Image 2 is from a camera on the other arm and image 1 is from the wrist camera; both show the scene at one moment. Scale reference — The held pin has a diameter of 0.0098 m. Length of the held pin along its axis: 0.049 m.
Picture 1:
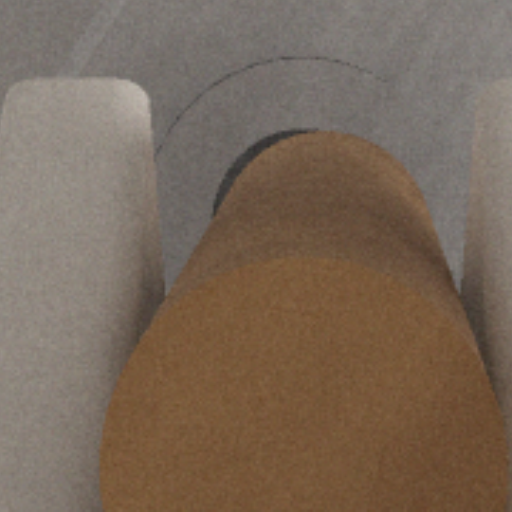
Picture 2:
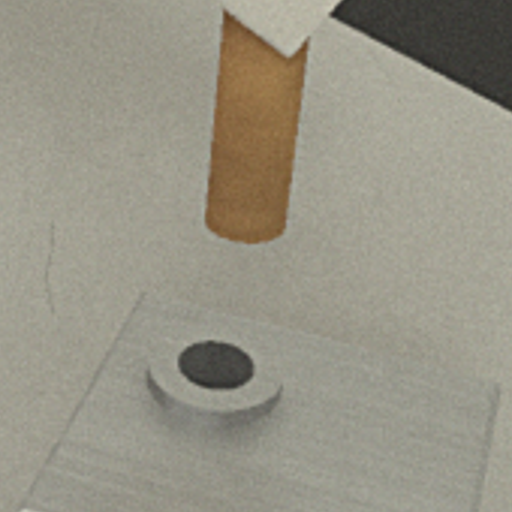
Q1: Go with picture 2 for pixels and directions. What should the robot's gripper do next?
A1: Tilt the held pin's rear end 3 degrees toward the viewer, pivoting on its tip. Shift the held pin 1.1 mm to the left. Then push it straight in.
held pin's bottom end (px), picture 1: (325, 241)
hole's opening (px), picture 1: (303, 221)
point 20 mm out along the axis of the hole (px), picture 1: (323, 263)
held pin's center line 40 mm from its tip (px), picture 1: (309, 400)
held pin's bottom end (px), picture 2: (245, 222)
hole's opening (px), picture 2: (216, 365)
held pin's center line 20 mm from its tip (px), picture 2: (261, 69)
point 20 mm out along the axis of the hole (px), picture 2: (233, 237)
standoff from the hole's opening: 21.9 mm
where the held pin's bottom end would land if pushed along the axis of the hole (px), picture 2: (225, 364)
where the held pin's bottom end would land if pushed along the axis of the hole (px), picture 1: (302, 198)

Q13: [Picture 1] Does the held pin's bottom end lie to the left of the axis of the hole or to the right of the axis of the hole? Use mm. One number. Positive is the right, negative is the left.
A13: 0.0
